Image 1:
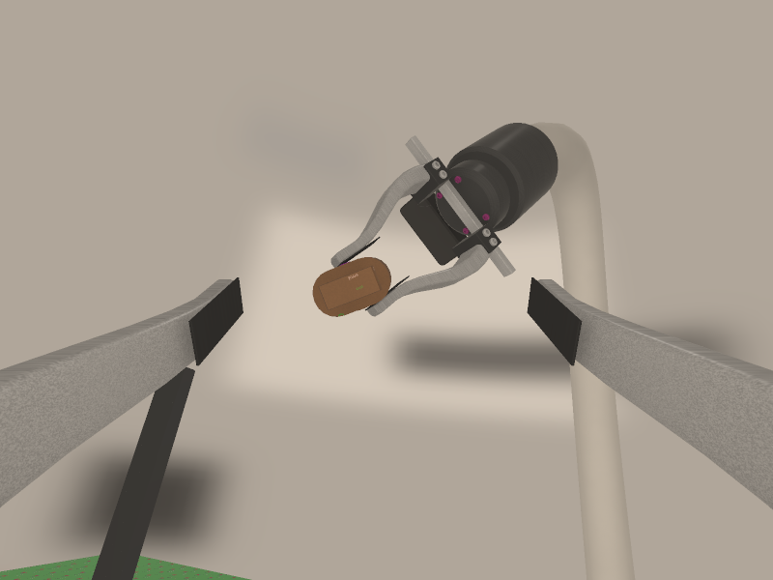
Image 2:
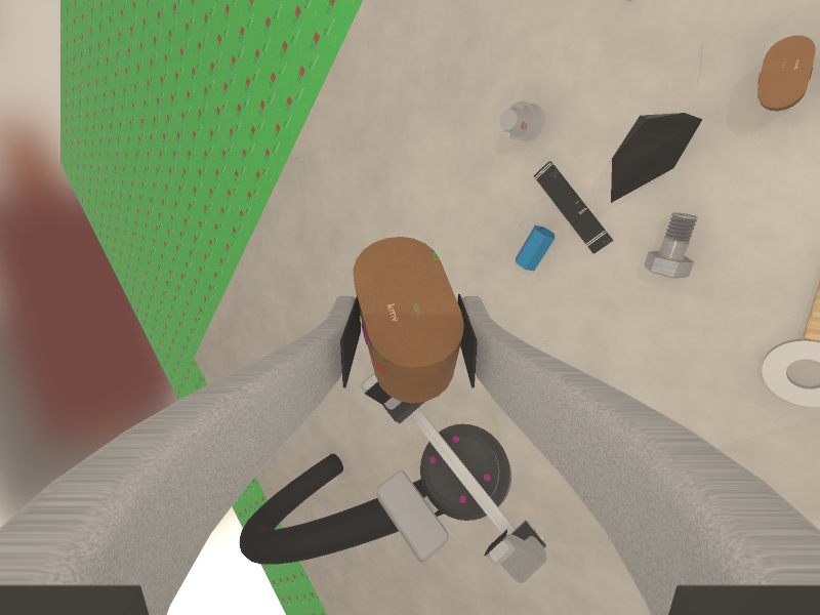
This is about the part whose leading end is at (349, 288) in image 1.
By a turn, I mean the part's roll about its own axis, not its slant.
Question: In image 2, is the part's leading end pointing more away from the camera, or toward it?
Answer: away
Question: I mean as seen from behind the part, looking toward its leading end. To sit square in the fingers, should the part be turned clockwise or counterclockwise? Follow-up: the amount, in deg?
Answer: 16.0 degrees clockwise
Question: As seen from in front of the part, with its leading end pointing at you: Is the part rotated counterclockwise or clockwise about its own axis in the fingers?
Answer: clockwise
